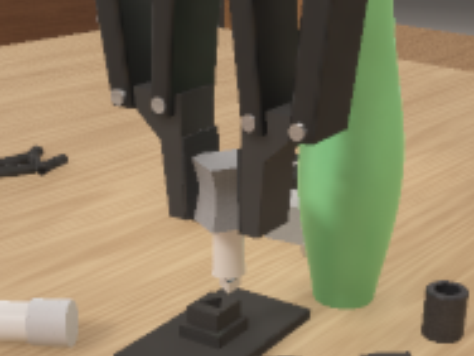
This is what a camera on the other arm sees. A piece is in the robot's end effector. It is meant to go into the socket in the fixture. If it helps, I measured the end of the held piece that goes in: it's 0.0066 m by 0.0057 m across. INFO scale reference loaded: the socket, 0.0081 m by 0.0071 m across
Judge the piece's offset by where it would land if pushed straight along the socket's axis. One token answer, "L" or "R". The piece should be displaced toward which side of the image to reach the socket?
L
